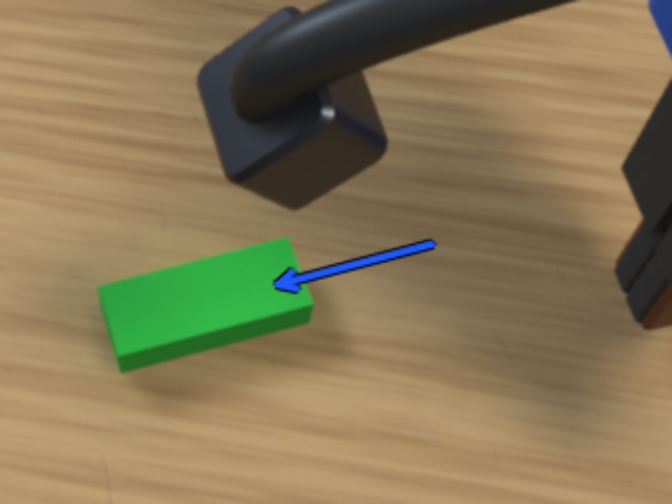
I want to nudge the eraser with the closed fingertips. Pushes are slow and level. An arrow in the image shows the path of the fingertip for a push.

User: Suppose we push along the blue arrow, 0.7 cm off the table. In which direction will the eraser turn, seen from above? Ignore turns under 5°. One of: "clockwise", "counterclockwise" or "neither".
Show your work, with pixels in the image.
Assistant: The push goes from (431, 244) to (278, 284).
In the image, it goes mostly left.
The center of mass is at (204, 304).
The push's line passes through the center of mass.
Pushing left, through the center of mass, slides it with almost no turn.
Answer: neither
